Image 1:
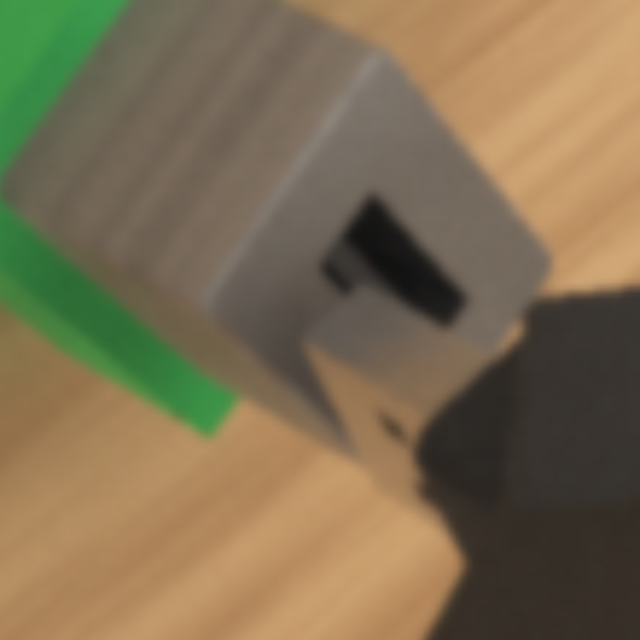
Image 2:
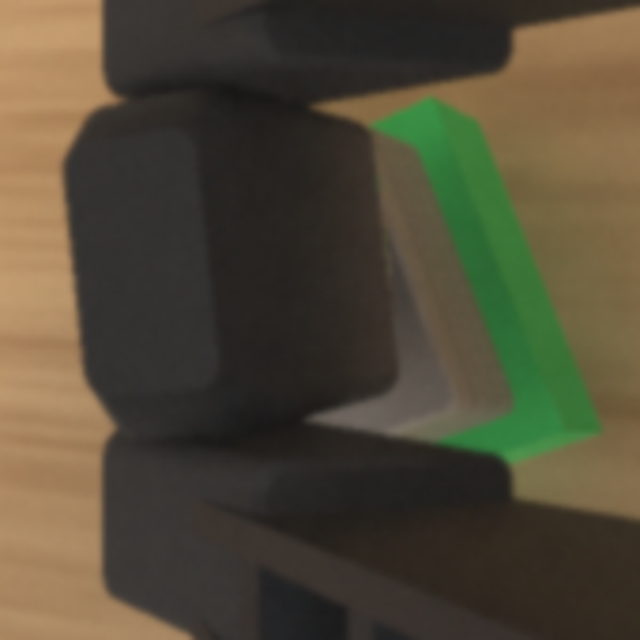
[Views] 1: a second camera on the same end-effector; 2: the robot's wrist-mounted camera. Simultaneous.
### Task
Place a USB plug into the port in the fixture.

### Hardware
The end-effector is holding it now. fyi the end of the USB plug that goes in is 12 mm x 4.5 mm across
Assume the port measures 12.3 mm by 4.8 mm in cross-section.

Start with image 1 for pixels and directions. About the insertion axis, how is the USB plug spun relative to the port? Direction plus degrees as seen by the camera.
CW 16°
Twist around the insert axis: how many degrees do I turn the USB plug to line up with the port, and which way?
16°, counterclockwise
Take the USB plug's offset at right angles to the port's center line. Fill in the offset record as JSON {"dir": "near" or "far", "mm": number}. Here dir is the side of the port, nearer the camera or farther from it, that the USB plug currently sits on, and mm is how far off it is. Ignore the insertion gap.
{"dir": "near", "mm": 0.8}
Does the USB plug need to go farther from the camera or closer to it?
Farther from the camera, by 0.8 mm.
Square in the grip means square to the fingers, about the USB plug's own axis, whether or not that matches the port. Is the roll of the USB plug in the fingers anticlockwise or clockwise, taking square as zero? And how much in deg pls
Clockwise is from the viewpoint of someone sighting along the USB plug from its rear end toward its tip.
7° anticlockwise
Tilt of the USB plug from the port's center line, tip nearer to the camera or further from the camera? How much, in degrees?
7° further
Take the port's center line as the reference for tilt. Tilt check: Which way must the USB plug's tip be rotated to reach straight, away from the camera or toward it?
The tip must be rotated 7° toward the camera.
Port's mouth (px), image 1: (396, 284)
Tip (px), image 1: (369, 387)
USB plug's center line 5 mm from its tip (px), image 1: (434, 428)
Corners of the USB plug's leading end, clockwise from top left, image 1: (296, 336), (362, 278), (437, 434), (376, 490)
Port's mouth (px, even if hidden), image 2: (304, 295)
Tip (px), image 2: (358, 263)
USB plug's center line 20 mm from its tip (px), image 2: (273, 263)
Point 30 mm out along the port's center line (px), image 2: (110, 260)
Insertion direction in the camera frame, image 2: [0.55, 0.08, 0.83]
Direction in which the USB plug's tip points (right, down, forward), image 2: [0.47, 0.00, 0.88]
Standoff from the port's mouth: 2.1 mm
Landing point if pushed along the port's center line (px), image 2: (369, 266)
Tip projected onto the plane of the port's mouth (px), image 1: (339, 370)
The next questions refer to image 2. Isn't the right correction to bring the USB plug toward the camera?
No
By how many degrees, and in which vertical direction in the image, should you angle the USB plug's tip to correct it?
4° down
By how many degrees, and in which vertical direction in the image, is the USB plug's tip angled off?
4° up
